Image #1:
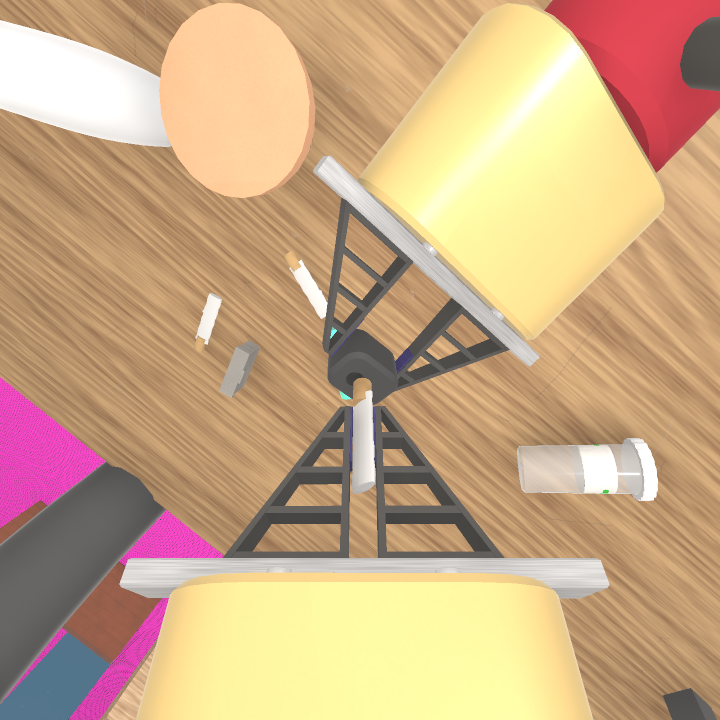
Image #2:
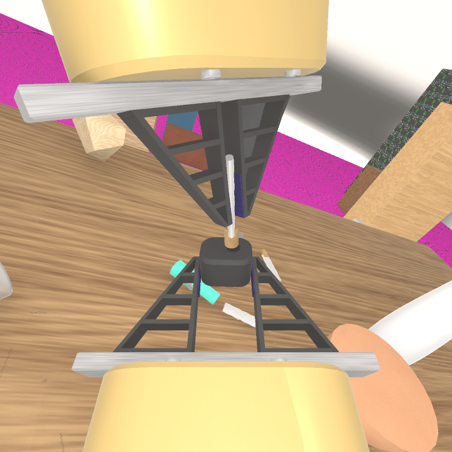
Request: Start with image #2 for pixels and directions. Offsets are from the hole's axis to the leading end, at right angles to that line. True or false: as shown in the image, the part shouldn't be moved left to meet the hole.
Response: True

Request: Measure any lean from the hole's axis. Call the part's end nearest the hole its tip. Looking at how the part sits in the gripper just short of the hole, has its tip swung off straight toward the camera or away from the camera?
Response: Its tip has swung 5° toward the camera.

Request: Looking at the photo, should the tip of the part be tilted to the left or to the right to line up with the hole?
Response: To the left.

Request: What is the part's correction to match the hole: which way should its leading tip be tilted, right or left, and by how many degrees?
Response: Left, 3 degrees

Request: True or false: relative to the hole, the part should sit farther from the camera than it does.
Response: True

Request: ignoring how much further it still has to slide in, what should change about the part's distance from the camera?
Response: make it farther
